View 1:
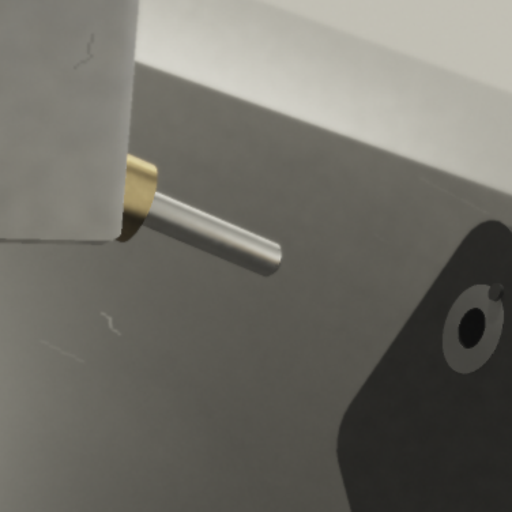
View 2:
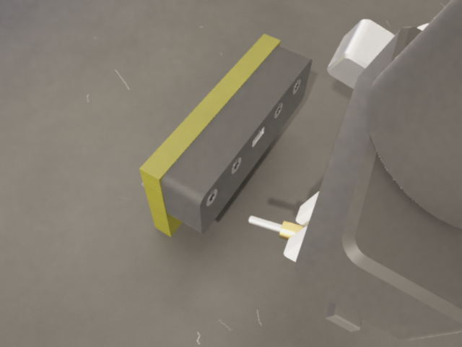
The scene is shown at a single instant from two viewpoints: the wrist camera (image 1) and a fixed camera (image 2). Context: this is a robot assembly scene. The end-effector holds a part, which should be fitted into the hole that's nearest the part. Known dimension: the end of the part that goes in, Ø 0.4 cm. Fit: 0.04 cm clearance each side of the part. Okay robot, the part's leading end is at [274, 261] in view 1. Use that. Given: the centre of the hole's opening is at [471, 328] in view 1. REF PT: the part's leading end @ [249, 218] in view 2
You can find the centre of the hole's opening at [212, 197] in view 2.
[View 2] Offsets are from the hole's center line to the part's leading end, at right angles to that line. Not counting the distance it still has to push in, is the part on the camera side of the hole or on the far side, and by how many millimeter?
On the far side, 1 mm.

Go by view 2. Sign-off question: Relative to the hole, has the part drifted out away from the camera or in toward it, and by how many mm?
Out away from the camera, 1 mm

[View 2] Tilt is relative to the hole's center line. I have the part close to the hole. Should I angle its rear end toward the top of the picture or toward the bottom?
Bottom

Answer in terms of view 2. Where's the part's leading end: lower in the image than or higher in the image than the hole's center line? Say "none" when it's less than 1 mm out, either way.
none
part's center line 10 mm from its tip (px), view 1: [198, 229]
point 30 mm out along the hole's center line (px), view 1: [222, 229]
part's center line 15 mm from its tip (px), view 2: [276, 227]
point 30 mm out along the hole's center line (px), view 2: [260, 224]
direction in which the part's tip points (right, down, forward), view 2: [-0.92, -0.26, 0.28]
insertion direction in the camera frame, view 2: [-0.85, -0.45, 0.28]
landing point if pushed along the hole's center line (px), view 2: [212, 198]
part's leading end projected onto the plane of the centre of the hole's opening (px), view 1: [467, 338]
